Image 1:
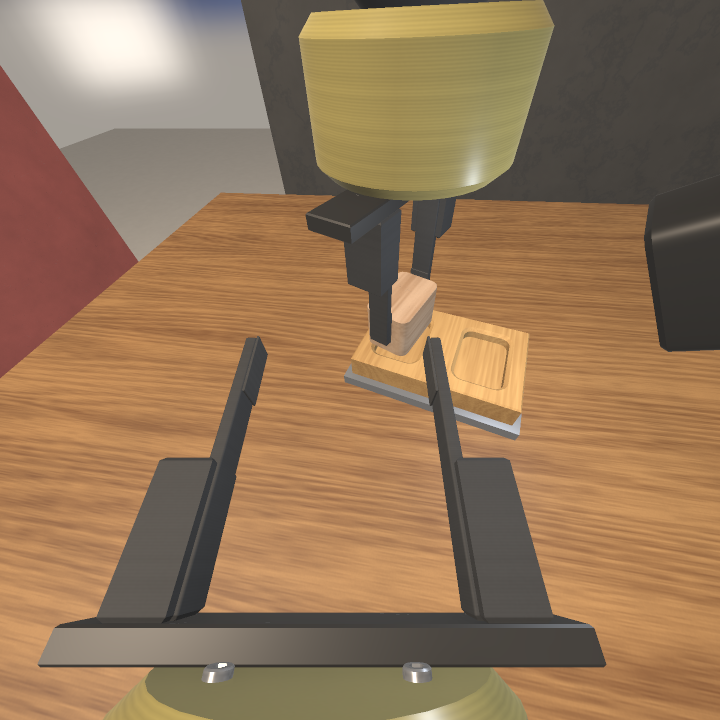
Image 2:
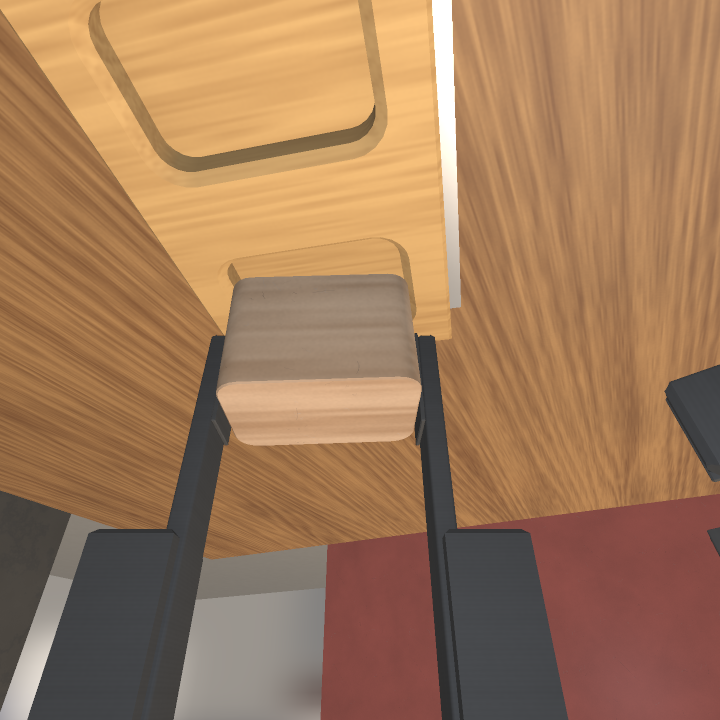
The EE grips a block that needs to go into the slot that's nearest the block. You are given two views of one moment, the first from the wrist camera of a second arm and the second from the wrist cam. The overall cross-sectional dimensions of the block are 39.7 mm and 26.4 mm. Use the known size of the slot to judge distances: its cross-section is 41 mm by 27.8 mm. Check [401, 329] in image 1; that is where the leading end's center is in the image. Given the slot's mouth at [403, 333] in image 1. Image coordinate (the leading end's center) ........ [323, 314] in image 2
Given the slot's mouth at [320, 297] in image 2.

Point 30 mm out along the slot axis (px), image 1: [406, 297]
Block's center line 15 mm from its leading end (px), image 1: [402, 312]
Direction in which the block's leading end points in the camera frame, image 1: [0.05, 0.63, 0.78]
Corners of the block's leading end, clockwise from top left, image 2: [229, 276], [409, 272], [401, 345], [251, 349]
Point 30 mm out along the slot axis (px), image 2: [313, 404]
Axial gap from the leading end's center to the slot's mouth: 3.9 mm
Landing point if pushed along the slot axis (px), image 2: [324, 302]
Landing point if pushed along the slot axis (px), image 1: [400, 333]
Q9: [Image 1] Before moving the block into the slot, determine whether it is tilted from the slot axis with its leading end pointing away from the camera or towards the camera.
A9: Away
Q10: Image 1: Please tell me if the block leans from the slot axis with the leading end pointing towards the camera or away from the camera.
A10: Away
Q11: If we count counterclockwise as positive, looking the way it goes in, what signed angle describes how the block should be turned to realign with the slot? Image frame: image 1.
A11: 11°
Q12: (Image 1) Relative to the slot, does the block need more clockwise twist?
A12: No.
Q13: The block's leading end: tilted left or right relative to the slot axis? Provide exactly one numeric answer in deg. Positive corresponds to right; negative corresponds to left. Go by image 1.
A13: 1
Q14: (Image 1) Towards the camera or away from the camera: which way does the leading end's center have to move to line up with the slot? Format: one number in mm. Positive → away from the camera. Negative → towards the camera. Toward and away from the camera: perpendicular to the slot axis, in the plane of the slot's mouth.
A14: -0.1
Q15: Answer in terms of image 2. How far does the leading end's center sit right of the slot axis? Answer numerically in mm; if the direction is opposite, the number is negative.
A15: 0.9
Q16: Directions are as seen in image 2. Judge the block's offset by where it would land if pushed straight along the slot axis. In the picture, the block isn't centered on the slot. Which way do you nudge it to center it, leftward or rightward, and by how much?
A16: Leftward, 0.9 mm
